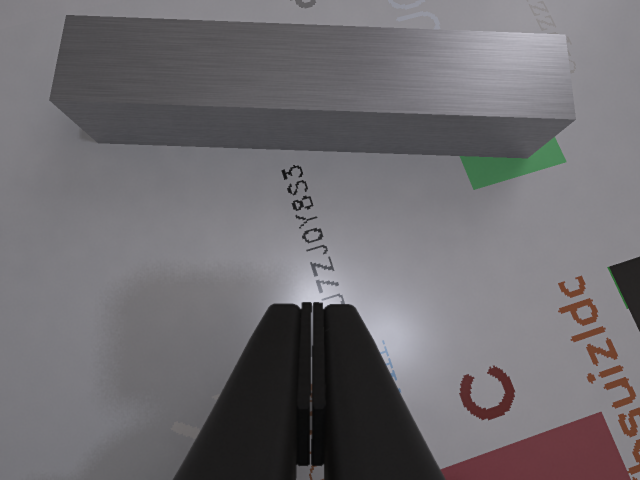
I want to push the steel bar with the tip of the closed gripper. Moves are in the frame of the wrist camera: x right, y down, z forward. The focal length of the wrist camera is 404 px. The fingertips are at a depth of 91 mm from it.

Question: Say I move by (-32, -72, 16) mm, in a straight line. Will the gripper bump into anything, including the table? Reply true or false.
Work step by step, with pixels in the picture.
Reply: Path of the gripper's tip: (312, 328) to (190, 44)
Height above the table: 12 mm to 12 mm
After 49 mm, a finger hits the steel bar at (238, 115).
Answer: true
